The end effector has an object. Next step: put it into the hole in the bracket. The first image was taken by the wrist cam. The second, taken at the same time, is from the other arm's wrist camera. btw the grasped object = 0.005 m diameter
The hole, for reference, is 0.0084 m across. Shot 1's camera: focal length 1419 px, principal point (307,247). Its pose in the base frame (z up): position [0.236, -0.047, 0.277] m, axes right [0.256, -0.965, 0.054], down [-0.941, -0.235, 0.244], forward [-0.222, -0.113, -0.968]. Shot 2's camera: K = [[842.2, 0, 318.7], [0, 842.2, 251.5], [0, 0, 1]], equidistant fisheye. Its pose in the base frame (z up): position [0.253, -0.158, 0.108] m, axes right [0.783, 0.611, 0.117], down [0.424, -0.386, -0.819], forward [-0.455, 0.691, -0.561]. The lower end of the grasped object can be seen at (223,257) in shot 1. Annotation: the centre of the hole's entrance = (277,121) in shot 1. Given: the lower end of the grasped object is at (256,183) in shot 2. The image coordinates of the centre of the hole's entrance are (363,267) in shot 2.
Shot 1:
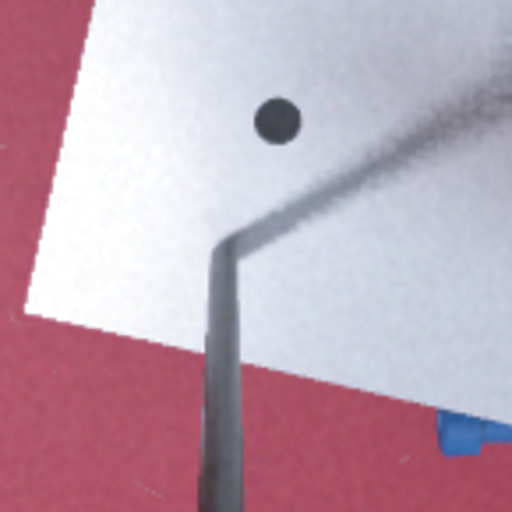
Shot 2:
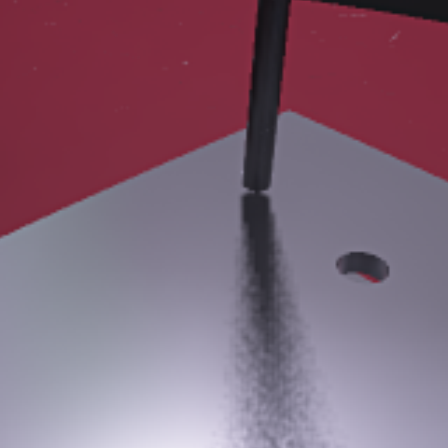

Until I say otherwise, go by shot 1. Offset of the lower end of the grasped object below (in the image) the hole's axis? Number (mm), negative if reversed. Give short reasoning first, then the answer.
Tip at (223,257), hole at (277,121)
Gap along the axis ≈ 2.4 mm
Pushed straight in, it lands at (223,254)
Its miss has a component of 132.0 px down in the image
Scale that way ≈ 5.61 px/mm
Offset = 132.0 / 5.61 = 23.5 mm
Answer: 23.5
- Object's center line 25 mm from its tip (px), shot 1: (223,297)
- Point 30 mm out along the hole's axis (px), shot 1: (284,152)
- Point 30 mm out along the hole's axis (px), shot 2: (394,89)
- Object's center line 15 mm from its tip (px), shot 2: (264,103)
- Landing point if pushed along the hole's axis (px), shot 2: (255,196)
